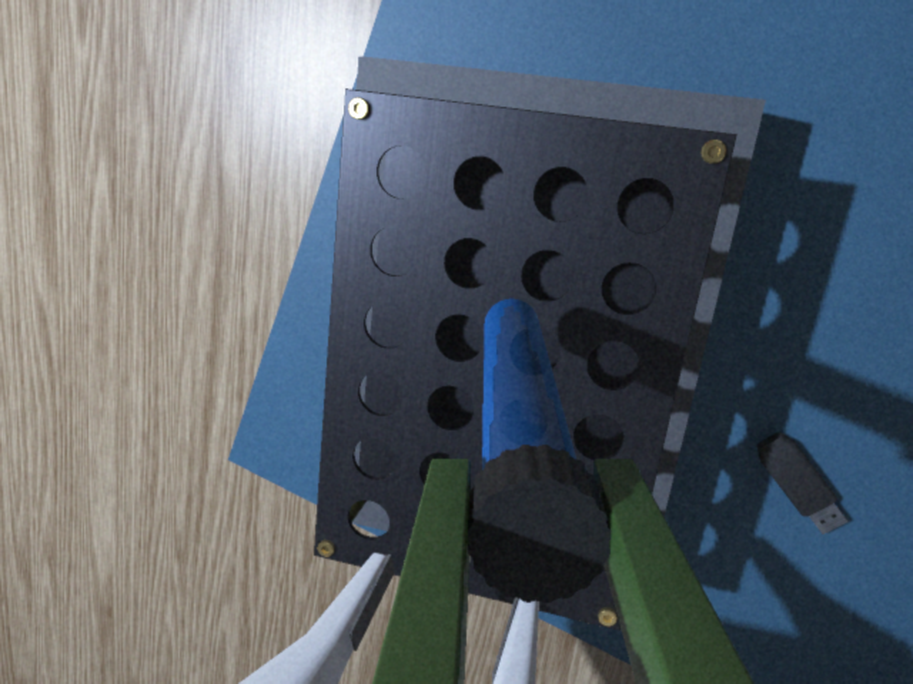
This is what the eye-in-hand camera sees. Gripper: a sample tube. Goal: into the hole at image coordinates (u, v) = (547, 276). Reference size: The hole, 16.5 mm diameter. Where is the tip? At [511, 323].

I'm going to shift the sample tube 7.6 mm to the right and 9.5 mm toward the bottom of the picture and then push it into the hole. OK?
Not yet. That move goes the wrong way. Tilt the sample tube's rear end 10° to the left and 2° toward the top of the picture, pivoting on its tip. Move the sample tube 7.6 mm to the right and 9.5 mm toward the top of the picture. Then guide it straight in.
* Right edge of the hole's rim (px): [573, 277]
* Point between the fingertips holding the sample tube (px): [531, 490]
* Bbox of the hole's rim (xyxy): [521, 249, 573, 301]
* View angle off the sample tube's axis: 16°
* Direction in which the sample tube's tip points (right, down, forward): [0.05, -0.30, 0.95]
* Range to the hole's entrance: 21.0 cm
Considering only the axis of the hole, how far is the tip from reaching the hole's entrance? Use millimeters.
Hard to tell from nearly end-on: about 8 to 30 mm. A side view would settle it.
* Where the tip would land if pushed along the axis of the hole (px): [522, 304]
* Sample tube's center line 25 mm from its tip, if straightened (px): [498, 347]
